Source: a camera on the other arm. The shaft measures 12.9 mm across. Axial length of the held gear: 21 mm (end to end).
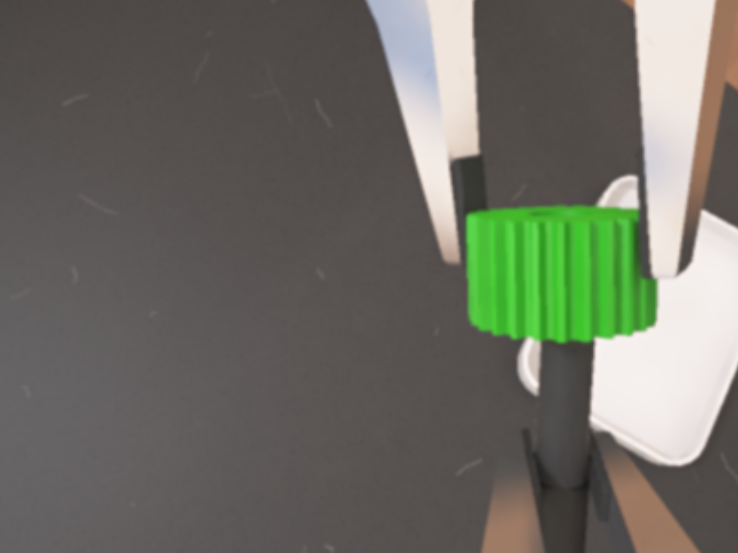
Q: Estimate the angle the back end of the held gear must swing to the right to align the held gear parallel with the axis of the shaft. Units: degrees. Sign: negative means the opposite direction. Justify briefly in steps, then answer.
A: Leading end at (561, 317)
20 mm back along its center line: (560, 219)
If it were straight, that would be at (567, 220)
The difference has a component of 6.8 px to the left
At about 5.08 px/mm, that's 6.8 / 5.08 = 1.3 mm
Its back end leans asin(1.3 / 20) = 4° that way, so its leading end points to the right
Final answer: 4

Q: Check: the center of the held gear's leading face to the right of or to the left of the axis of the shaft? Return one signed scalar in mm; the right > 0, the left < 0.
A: -1.7

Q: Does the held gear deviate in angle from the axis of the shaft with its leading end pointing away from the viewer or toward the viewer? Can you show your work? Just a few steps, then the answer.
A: If it were straight, the held gear would be seen about 75° from end-on
It's seen about 77° from end-on
Its back end leans 77 - 75 = 2° away from the viewer, so its leading end points toward the viewer
Final answer: toward

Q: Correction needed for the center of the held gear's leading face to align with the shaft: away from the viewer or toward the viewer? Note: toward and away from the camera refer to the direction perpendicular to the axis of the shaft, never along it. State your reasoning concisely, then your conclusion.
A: Leading end at (561, 317), shaft at (568, 339)
Gap along the axis ≈ 11.0 mm
Pushed straight on, it lands at (558, 369)
Its miss has a component of 30.7 px toward the viewer
Scale that way ≈ 1.41 px/mm
Offset = 30.7 / 1.41 = 21.8 mm
Final answer: away

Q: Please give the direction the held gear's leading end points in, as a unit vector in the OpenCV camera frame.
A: [0.03, 0.99, 0.12]
